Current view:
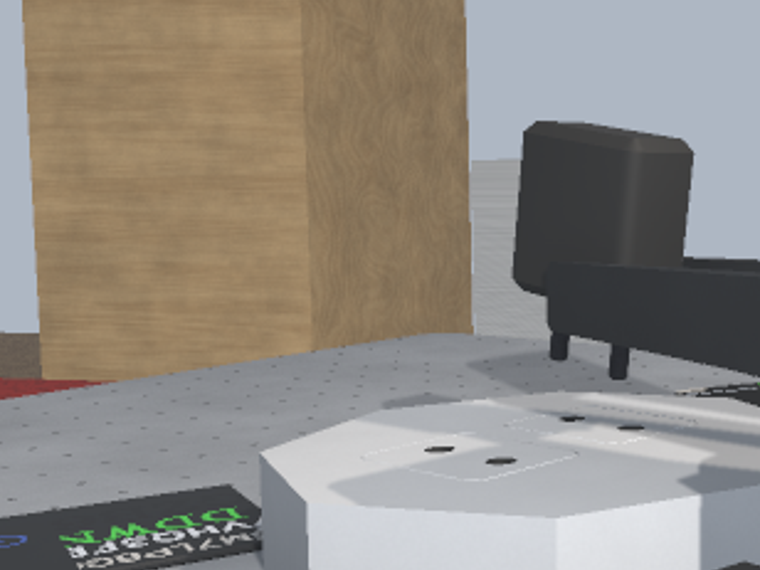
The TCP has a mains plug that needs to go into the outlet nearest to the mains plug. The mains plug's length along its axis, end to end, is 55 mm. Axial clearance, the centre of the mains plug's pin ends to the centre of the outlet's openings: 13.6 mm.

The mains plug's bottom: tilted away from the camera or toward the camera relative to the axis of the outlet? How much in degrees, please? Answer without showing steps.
6.0° away
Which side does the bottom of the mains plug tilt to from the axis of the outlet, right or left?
left
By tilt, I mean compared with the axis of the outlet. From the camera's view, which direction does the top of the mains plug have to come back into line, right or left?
Left
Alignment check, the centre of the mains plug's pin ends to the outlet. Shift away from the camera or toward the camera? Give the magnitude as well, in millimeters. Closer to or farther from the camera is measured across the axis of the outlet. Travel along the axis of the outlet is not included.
Unclear from this view: probably between 6.0 mm toward and 7.0 mm away. A closer look or another angle would help.
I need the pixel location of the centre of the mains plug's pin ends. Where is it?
(587, 368)
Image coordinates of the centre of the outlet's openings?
(600, 423)
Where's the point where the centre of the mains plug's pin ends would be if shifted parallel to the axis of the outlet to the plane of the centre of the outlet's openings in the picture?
(588, 426)
